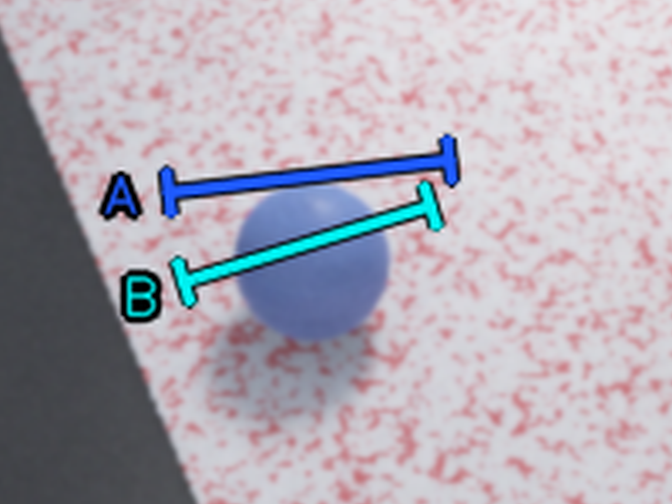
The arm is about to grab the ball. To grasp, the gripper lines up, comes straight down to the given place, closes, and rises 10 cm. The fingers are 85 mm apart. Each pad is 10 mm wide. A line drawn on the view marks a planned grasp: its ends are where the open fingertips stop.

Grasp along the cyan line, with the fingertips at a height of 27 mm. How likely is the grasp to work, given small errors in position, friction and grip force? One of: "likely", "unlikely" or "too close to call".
likely
